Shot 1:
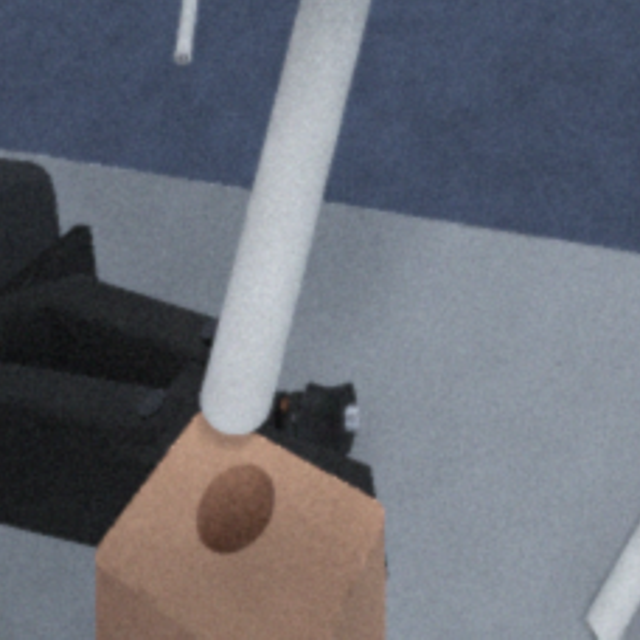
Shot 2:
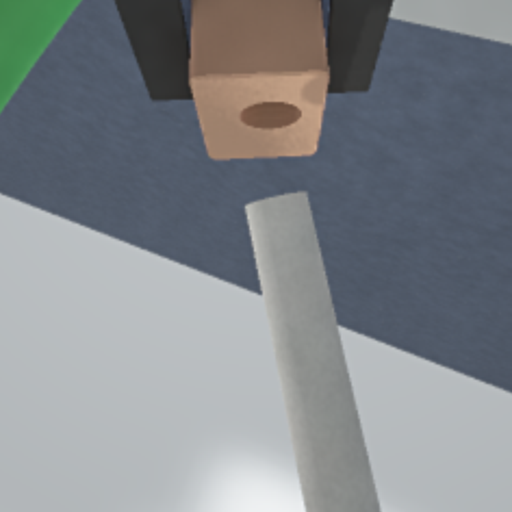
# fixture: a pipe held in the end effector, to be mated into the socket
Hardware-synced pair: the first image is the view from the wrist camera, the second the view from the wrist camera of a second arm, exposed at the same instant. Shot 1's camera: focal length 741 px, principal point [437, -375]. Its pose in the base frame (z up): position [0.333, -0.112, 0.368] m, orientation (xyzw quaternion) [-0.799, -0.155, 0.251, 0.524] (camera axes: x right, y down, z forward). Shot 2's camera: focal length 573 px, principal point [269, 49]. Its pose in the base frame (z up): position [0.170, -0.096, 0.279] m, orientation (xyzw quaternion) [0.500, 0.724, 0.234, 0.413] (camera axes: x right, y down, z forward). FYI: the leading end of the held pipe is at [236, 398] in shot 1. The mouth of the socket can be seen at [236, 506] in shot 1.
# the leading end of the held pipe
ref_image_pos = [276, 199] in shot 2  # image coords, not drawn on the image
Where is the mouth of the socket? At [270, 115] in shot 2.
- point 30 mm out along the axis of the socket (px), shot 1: [235, 276]
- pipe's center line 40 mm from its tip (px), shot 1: [313, 90]
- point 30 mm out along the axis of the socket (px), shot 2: [281, 316]
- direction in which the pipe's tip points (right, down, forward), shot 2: [-0.21, -0.92, 0.34]
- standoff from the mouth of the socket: 14 mm
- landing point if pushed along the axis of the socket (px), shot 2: [271, 115]
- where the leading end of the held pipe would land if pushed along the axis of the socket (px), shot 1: [236, 505]

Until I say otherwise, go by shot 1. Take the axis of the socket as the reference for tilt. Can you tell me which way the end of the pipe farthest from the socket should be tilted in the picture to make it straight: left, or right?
Left

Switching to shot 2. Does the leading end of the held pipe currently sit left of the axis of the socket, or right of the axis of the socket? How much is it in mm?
0 mm
